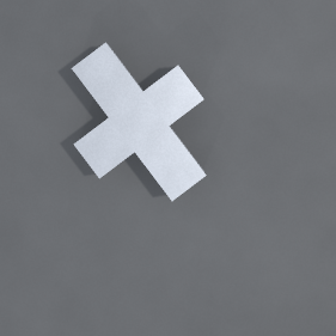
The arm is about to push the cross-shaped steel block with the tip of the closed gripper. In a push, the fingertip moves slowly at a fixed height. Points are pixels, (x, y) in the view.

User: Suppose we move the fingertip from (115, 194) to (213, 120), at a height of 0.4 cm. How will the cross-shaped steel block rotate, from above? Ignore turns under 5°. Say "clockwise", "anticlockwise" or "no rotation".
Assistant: anticlockwise
